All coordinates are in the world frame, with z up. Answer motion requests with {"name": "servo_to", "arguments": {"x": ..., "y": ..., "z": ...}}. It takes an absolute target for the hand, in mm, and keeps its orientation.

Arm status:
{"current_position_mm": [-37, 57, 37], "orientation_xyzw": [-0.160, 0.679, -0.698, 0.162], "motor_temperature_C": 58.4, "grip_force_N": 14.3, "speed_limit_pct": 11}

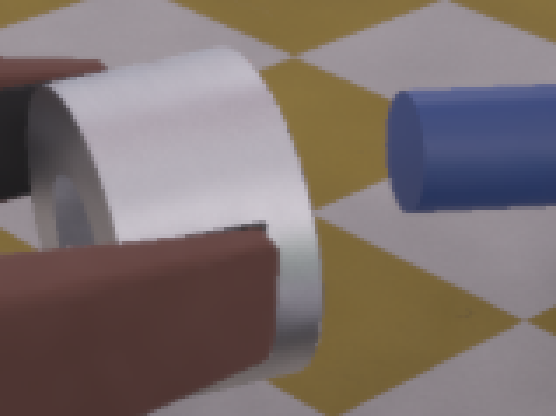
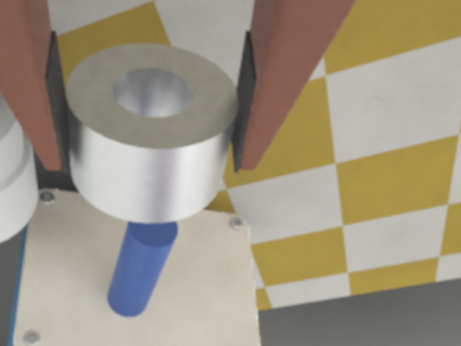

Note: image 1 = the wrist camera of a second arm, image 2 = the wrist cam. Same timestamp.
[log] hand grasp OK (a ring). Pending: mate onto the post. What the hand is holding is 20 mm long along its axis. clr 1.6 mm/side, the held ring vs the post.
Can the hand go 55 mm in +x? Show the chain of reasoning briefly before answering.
Now at [-37, 57, 37]
Move by [55, 0, 0]
x: -37 + 55 = 18
y: 57 + 0 = 57
z: 37 + 0 = 37
Final answer: {"name": "servo_to", "arguments": {"x": 18, "y": 57, "z": 37}}

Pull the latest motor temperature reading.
58.4 C
